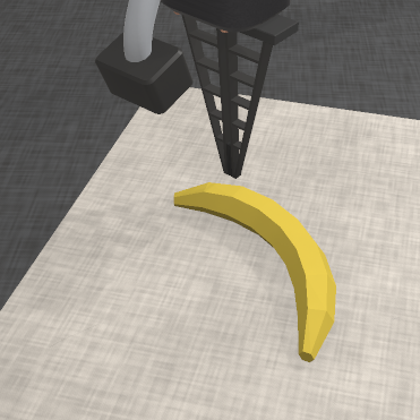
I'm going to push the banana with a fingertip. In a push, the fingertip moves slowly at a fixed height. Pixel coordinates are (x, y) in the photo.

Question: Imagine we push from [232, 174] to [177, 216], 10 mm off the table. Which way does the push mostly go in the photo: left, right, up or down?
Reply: left

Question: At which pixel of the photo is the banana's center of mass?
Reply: [275, 243]

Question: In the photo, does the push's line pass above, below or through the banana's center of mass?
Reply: Above it

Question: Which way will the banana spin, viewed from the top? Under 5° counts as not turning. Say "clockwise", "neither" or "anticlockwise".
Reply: anticlockwise
